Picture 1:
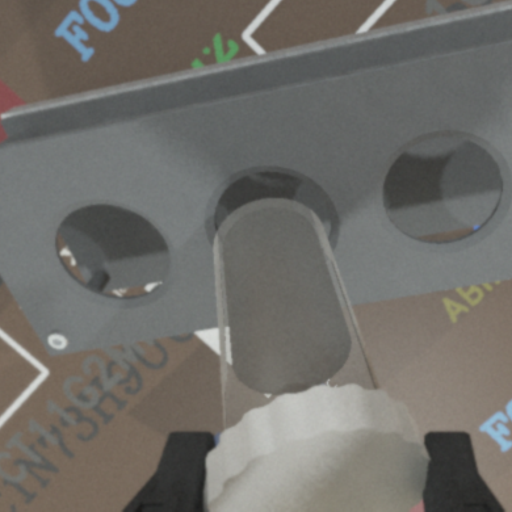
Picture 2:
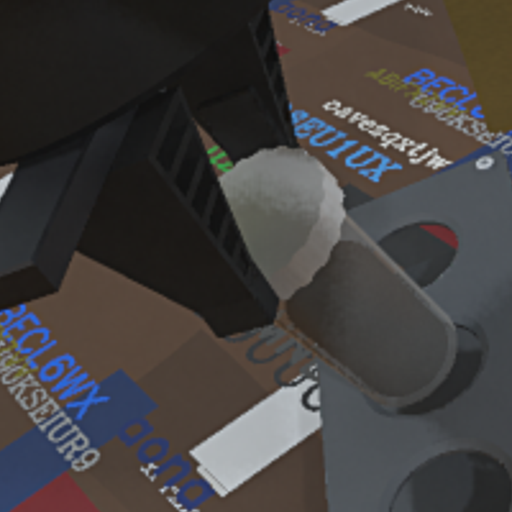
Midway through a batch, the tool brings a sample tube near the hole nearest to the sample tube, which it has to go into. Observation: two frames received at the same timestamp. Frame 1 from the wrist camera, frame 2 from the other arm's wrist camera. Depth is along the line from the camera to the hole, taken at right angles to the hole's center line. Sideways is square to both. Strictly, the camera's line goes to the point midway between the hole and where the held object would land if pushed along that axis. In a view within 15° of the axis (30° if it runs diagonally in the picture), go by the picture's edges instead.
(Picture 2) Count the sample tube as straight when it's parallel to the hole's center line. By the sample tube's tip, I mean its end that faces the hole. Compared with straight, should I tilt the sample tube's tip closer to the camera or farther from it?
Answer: Closer to the camera.
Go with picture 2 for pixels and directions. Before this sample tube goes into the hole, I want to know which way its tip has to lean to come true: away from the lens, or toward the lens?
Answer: Toward the lens
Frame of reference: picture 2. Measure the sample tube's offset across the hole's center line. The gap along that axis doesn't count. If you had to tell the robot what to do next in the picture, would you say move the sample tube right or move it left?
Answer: I'd say move it right.
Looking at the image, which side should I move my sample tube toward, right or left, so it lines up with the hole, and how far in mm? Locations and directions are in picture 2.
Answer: Right, 2.0 mm
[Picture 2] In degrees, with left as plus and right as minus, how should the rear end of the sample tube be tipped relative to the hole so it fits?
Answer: -10.5°
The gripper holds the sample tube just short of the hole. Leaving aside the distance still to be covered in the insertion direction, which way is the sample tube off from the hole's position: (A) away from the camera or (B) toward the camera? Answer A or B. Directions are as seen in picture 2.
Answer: A
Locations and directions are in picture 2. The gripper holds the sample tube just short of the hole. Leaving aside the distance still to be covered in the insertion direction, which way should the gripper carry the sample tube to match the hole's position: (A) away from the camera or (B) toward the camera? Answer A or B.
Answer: B
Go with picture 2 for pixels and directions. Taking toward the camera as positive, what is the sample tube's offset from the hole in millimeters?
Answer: -1.3 mm
